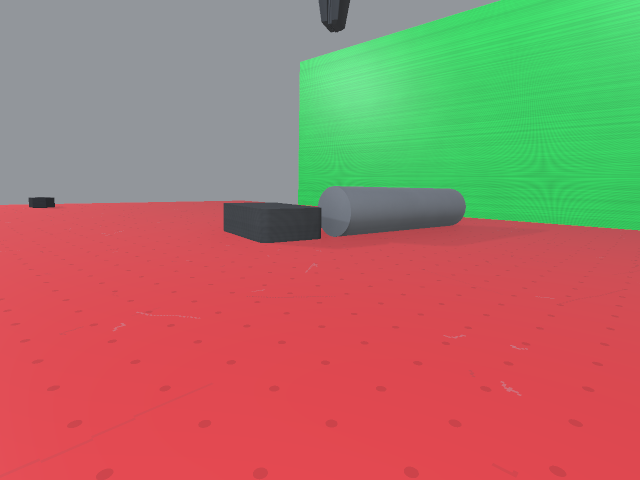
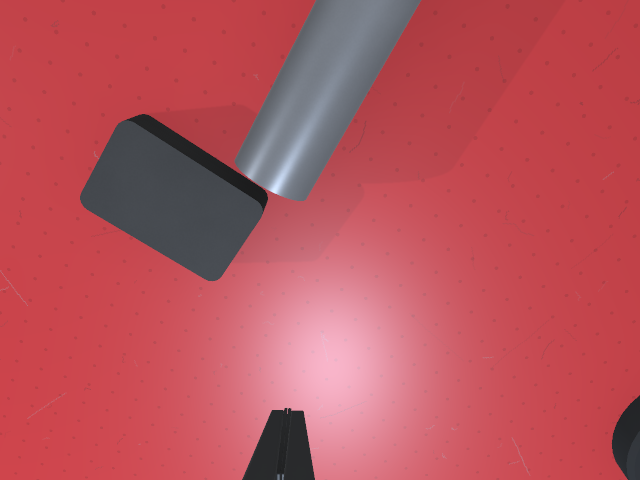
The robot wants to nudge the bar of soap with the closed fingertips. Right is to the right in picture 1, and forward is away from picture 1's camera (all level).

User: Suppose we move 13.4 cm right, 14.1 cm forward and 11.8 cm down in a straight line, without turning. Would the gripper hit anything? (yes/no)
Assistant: yes
